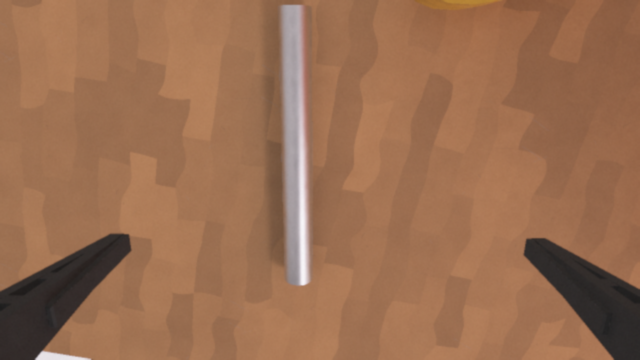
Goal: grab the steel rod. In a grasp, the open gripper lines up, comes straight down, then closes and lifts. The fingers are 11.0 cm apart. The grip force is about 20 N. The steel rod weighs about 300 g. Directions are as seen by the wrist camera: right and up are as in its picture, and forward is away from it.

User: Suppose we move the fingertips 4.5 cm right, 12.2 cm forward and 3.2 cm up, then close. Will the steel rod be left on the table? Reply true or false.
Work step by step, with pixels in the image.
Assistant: Open fingertips: (305, 154) and (498, 156)
Their height above the table: 0.7 cm
Way in: a finger hits the steel rod at (295, 155).
Answer: true

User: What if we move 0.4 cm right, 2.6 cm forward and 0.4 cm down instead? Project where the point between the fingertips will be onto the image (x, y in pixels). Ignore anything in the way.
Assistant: (335, 243)

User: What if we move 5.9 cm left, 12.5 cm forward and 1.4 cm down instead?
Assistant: (221, 234)

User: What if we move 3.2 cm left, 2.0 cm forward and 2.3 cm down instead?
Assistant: (226, 305)

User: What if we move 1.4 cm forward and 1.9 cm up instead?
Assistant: (325, 175)
